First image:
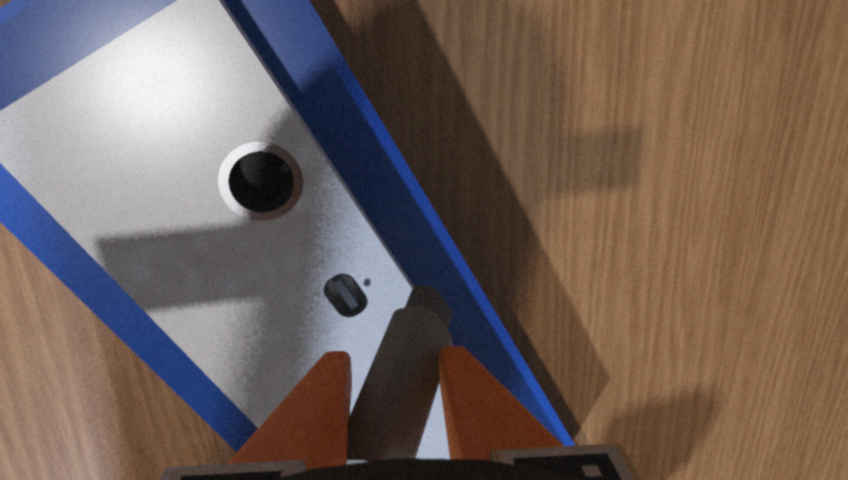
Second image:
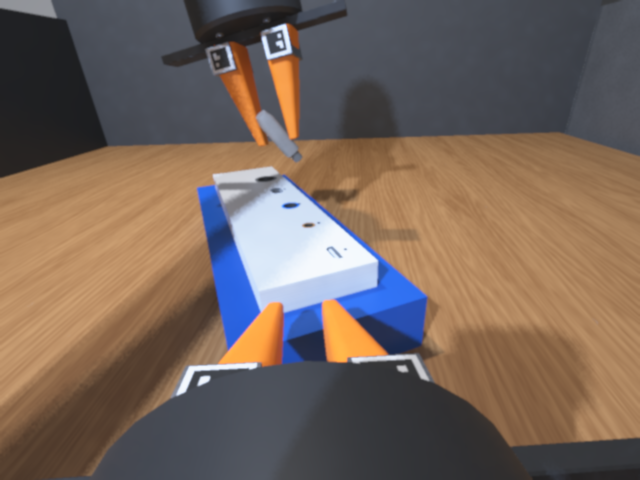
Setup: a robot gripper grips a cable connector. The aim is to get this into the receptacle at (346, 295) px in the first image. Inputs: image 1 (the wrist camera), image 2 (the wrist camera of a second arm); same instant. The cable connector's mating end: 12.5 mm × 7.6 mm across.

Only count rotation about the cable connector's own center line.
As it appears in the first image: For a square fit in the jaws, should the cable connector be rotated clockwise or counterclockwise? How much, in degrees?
clockwise, 31°
